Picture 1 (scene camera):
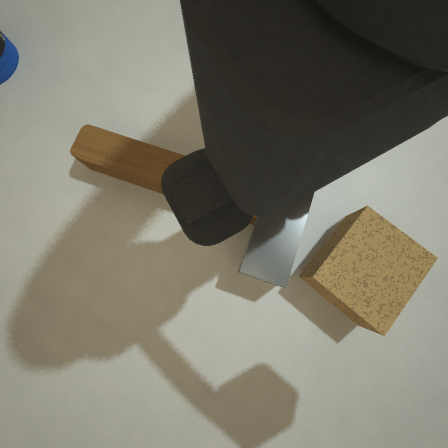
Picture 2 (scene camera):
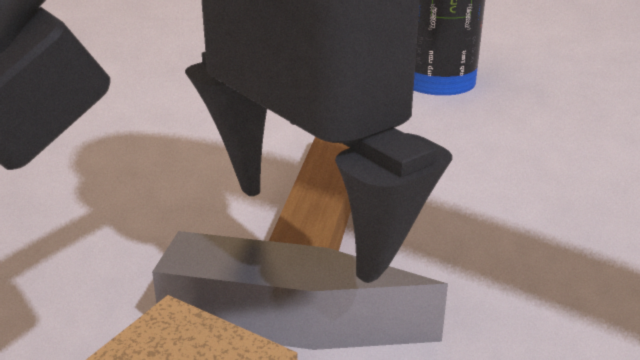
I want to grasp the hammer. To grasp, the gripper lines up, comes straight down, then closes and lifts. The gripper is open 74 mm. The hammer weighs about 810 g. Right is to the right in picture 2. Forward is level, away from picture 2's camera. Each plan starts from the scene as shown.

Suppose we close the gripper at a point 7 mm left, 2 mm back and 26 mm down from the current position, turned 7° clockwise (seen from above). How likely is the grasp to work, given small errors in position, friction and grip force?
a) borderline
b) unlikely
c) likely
a

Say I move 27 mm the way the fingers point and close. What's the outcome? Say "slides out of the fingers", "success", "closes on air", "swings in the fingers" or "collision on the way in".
slides out of the fingers

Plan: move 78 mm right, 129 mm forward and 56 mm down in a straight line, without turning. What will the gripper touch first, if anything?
The hammer

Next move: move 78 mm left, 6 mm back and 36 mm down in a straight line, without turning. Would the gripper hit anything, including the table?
Yes
